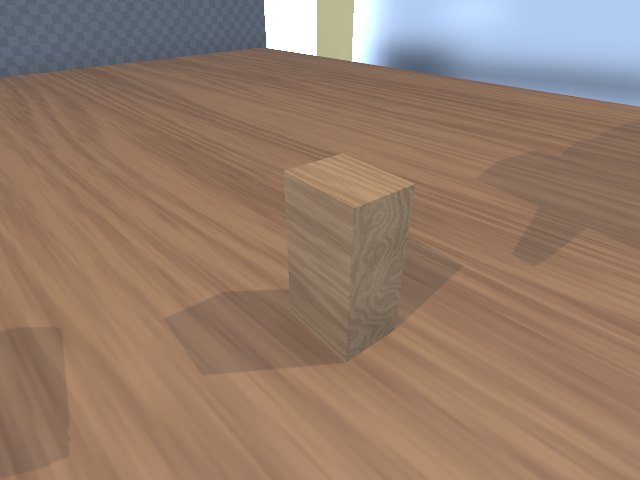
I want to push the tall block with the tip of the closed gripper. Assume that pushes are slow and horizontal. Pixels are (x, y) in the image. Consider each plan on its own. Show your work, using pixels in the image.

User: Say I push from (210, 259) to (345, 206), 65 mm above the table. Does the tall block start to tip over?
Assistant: Center of mass: (344, 257)
The push is 65 mm up, and the edge of the base is 16 mm past the center of mass.
Tipping takes table friction over about 0.2, and most tables have more.
Answer: Yes

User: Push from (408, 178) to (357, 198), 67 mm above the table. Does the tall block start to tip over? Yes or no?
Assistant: Center of mass: (344, 257)
The push is 67 mm up, and the edge of the base is 16 mm past the center of mass.
Tipping takes table friction over about 0.2, and most tables have more.
Answer: Yes
